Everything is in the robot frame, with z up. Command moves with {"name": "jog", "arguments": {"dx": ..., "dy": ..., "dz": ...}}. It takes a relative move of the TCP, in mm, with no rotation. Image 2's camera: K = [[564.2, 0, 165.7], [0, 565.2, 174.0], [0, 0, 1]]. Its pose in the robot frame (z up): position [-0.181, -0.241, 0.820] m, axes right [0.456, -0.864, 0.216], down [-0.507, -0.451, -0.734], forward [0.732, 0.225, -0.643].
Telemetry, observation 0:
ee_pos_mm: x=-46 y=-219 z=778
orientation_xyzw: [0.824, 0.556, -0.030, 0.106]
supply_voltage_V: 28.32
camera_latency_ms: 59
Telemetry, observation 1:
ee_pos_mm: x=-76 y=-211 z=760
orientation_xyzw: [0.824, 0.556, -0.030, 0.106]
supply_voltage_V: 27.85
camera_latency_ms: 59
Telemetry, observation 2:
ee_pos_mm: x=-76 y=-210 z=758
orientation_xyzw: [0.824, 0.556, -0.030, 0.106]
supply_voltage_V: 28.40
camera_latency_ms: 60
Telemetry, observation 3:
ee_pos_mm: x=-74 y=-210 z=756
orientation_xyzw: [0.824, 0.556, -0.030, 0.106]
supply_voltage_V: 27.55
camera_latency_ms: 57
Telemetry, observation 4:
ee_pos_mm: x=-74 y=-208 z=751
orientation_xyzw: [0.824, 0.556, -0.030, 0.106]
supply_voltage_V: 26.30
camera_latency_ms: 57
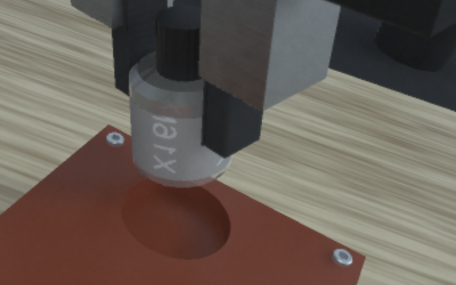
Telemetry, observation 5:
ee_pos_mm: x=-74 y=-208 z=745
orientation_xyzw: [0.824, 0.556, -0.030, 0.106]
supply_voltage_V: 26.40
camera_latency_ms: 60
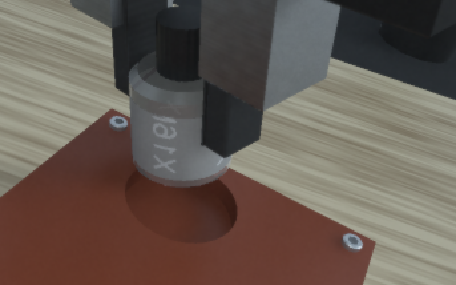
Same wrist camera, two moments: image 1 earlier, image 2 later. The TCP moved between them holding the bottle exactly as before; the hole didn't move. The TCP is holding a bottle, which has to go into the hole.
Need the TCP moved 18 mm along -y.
{"name": "jog", "arguments": {"dx": 0, "dy": -18, "dz": 0}}
